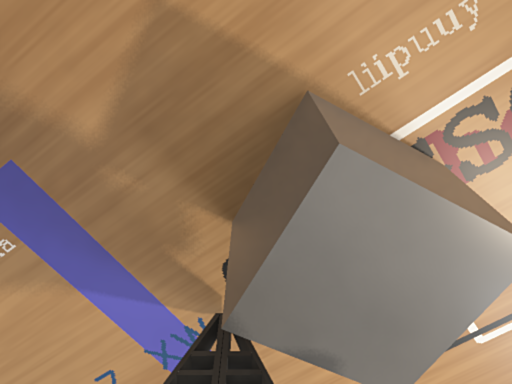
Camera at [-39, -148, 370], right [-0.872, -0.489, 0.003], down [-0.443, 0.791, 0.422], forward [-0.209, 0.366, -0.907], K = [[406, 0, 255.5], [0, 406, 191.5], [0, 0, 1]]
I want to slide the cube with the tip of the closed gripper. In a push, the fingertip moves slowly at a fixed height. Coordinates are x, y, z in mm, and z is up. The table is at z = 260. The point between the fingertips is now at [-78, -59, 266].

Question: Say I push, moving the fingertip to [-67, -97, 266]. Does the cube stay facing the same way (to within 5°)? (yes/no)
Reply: no
